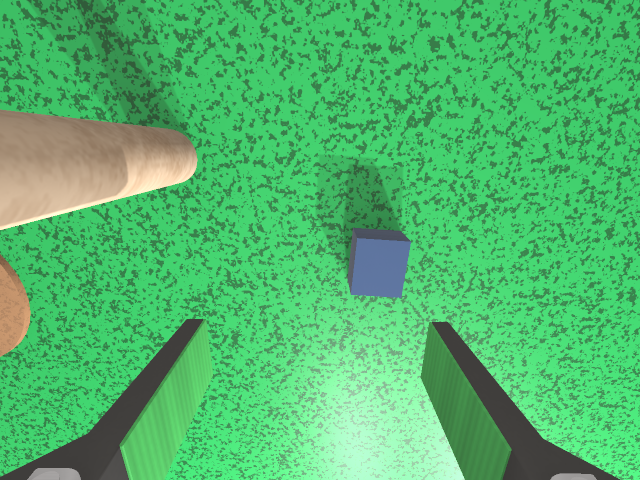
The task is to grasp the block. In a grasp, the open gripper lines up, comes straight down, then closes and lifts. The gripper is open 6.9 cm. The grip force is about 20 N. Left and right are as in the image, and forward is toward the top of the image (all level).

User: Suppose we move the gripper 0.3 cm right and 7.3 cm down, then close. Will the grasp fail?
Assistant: Yes.

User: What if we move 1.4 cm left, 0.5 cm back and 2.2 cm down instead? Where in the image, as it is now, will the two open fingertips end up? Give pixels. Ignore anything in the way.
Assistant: [197, 320] and [369, 322]

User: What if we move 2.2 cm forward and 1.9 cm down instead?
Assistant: [222, 261] and [413, 264]

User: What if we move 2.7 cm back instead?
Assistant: [219, 411] and [415, 413]

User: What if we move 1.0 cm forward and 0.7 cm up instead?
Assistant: [197, 334] and [436, 337]

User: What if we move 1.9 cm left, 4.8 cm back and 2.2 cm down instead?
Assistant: [198, 402] and [352, 404]

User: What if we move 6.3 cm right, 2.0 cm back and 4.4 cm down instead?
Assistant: [376, 320] and [516, 322]
